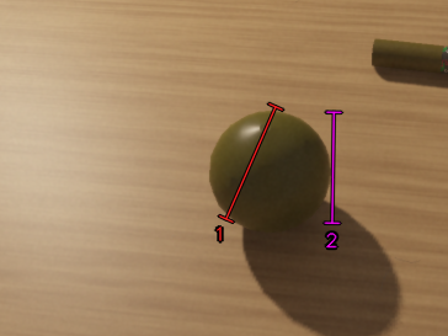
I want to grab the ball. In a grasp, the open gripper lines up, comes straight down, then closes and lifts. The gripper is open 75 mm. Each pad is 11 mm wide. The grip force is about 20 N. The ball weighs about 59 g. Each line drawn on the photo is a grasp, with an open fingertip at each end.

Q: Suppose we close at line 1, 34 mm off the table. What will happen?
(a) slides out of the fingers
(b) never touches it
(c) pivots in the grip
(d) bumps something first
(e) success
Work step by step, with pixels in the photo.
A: Open fingertips: [226, 219] and [275, 106]
Way in: clear.
The fingers overlap it by 23 mm from their tips.
Width at the pads: 54 mm
Once gripped, the pads press on it about 15° from head-on.
Weight: about 59 g
Center of mass: [270, 171], 9 mm horizontally from the middle of where it's gripped
The pads can hold that.
Answer: e
